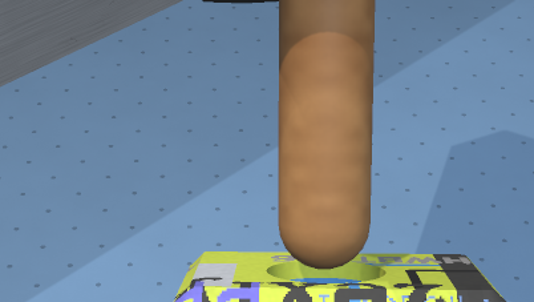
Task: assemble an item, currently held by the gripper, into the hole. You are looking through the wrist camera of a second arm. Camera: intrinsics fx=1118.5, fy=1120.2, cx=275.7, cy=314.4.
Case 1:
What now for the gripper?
It's lined up and straight, so slide it straight in.
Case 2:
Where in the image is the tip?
(323, 267)
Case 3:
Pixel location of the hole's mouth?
(326, 271)
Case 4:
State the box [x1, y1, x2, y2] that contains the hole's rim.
[266, 260, 385, 283]
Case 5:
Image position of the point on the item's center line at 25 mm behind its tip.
(326, 50)
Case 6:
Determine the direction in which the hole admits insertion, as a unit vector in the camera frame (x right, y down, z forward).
[-0.01, 0.97, 0.23]
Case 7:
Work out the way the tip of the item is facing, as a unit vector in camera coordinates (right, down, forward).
[0.00, 0.97, 0.23]
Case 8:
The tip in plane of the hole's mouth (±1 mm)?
Yes
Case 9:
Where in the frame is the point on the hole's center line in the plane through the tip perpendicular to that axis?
(326, 268)
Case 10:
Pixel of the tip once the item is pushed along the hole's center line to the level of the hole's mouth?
(323, 270)
